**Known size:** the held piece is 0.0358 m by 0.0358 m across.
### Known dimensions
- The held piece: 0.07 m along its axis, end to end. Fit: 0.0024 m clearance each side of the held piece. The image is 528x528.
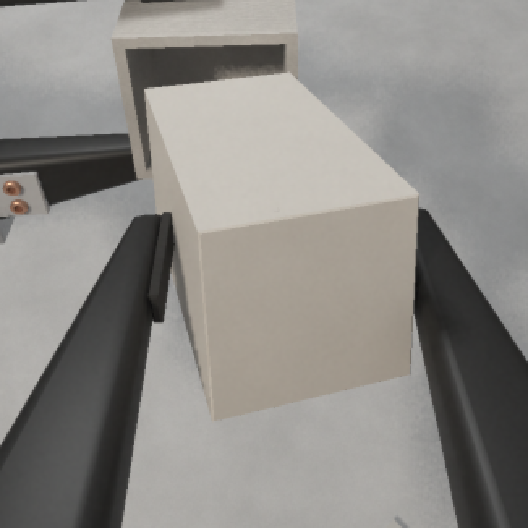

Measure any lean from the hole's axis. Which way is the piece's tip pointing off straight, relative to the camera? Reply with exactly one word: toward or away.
away
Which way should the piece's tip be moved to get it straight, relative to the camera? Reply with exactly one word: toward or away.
toward
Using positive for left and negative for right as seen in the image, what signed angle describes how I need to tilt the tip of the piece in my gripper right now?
-14°
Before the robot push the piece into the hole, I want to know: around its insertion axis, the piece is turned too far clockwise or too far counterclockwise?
Too far clockwise
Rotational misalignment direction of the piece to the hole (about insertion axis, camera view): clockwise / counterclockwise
clockwise
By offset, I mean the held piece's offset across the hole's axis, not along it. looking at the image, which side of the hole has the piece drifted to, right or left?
right
